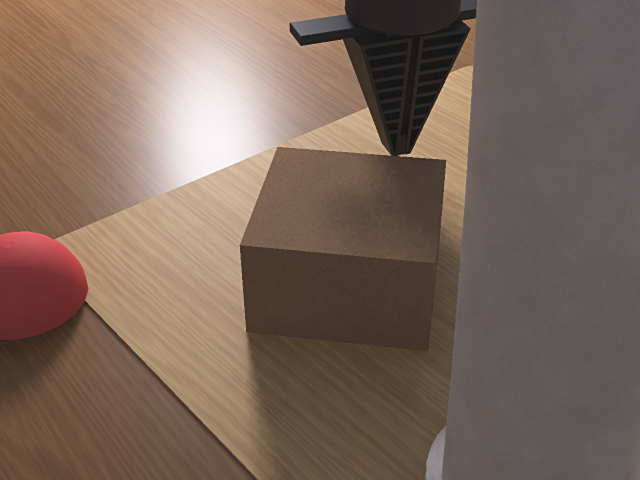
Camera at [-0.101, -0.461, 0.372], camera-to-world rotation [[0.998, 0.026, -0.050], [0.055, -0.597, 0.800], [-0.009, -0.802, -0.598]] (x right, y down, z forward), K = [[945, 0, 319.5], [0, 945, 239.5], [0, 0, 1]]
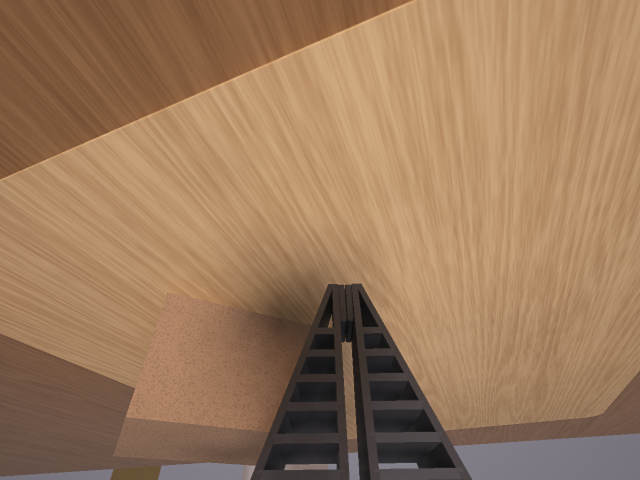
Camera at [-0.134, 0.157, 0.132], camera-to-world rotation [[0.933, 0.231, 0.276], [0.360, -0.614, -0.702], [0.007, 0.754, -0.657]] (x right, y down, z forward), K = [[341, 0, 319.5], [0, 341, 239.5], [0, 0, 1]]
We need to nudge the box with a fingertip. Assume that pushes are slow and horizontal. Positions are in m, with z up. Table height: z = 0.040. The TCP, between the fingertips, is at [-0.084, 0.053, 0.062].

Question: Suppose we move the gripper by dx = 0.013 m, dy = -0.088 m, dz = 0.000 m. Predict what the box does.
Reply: It slides, and turns clockwise by about 25° (seen from above).
